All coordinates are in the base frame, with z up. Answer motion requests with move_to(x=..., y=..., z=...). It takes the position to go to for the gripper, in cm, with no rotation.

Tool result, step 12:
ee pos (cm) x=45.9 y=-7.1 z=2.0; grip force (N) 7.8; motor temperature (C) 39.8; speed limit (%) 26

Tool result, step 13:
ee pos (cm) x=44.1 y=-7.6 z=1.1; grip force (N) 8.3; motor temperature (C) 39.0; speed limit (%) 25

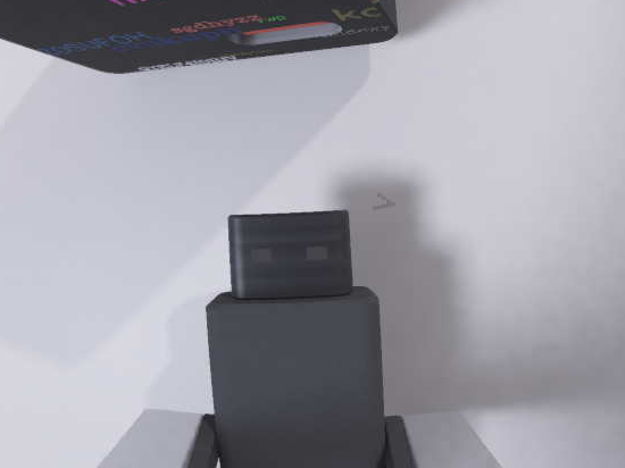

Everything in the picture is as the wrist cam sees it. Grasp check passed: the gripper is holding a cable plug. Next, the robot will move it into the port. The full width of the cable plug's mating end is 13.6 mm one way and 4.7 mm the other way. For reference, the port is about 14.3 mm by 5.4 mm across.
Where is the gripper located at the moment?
x=44.1 y=-7.6 z=1.1
